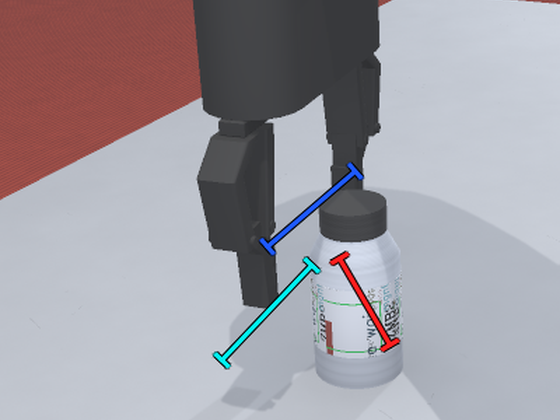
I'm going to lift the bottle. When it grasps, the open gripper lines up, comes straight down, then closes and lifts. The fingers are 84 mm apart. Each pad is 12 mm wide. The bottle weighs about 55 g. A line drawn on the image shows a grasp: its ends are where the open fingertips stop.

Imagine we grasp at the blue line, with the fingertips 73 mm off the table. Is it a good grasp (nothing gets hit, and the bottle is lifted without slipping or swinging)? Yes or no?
No
